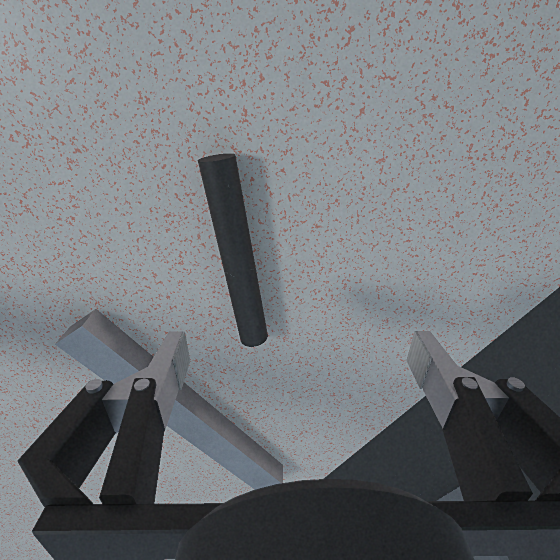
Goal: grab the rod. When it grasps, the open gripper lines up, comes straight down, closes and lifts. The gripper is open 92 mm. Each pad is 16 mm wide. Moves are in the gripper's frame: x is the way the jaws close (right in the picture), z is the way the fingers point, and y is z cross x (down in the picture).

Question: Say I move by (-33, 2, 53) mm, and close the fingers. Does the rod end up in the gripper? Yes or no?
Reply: No

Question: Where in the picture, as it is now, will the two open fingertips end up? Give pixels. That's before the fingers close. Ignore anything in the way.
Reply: (151, 282) and (317, 282)
